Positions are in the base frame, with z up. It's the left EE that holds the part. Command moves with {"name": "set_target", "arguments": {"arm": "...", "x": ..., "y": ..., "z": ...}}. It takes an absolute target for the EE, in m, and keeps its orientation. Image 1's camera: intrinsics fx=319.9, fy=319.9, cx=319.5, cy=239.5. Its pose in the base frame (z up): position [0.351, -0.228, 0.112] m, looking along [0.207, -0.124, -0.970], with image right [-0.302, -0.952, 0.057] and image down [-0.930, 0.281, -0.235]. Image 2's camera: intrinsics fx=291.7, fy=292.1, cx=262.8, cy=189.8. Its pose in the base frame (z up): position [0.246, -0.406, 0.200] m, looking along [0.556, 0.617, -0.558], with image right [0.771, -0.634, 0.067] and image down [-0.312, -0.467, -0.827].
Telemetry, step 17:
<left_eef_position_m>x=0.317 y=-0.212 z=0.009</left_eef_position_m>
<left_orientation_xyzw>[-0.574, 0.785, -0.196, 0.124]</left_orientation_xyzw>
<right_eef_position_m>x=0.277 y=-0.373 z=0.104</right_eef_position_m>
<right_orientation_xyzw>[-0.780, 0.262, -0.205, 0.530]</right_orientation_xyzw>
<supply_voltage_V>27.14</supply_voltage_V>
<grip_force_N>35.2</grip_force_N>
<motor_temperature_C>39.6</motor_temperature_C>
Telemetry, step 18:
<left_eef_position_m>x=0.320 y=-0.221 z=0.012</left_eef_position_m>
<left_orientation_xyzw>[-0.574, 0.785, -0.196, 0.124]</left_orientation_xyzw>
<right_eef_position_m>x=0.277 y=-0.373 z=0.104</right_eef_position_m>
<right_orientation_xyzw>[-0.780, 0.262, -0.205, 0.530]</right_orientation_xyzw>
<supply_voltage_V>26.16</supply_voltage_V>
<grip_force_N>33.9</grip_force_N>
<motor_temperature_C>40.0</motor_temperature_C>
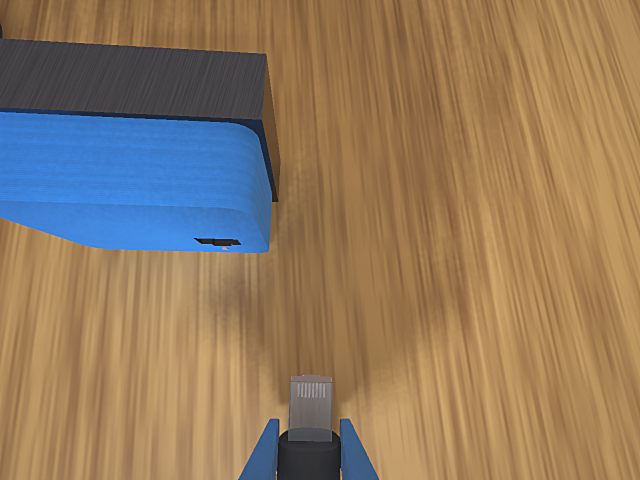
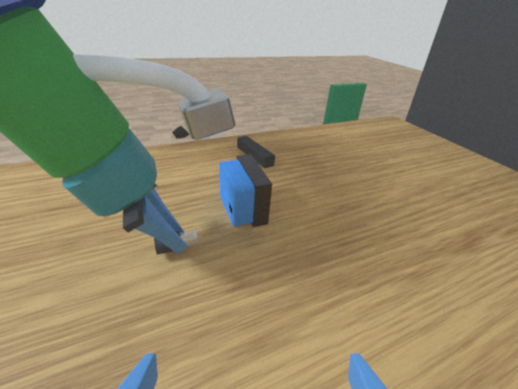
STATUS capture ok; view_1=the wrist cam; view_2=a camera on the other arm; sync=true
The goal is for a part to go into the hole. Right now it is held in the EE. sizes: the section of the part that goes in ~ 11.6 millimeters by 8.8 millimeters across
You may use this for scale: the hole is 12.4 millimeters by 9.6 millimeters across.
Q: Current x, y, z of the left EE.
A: x=0.320 y=-0.221 z=0.012
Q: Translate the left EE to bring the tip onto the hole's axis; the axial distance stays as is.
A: {"name": "set_target", "arguments": {"arm": "left", "x": 0.329, "y": -0.194, "z": 0.015}}
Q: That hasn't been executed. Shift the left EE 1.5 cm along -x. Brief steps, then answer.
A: Now at x=0.320 y=-0.221 z=0.012
Move by x=-0.015 y=0.000 z=0.000
x: 0.320 - 0.015 = 0.305
y: -0.221 + 0.000 = -0.221
z: 0.012 + 0.000 = 0.012
So: {"name": "set_target", "arguments": {"arm": "left", "x": 0.305, "y": -0.221, "z": 0.012}}
